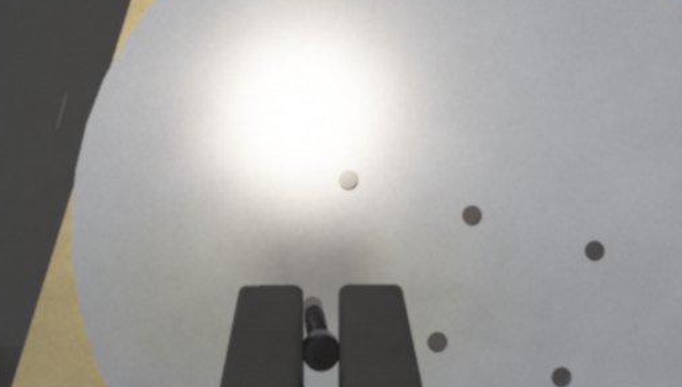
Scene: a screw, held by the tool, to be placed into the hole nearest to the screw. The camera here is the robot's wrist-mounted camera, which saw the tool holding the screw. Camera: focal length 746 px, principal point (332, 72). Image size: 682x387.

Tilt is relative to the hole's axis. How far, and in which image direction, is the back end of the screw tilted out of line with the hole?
2° to the right
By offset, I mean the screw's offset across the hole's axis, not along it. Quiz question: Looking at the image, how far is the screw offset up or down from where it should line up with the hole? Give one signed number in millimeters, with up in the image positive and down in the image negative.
+2.0 mm
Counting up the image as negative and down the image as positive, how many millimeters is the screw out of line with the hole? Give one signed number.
-2.0 mm
